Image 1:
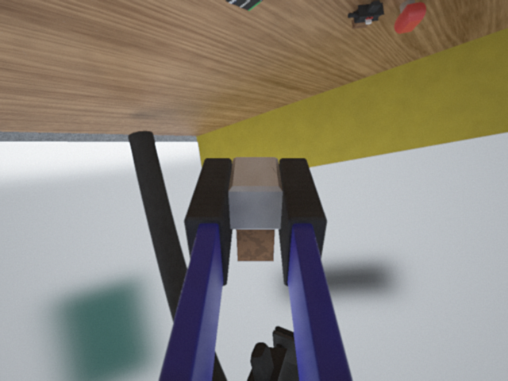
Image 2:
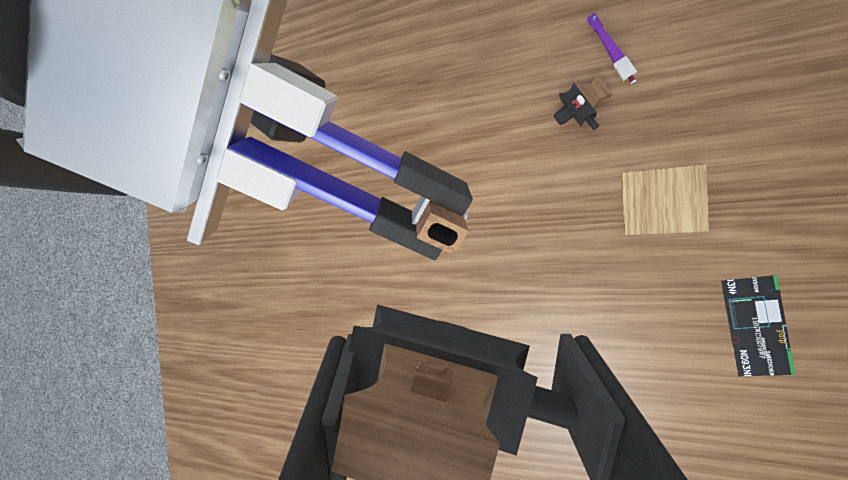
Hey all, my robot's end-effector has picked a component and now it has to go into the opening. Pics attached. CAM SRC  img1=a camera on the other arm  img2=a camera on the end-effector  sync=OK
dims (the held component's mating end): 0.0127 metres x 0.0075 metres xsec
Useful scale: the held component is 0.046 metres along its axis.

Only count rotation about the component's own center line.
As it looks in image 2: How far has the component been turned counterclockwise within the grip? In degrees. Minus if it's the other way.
-12
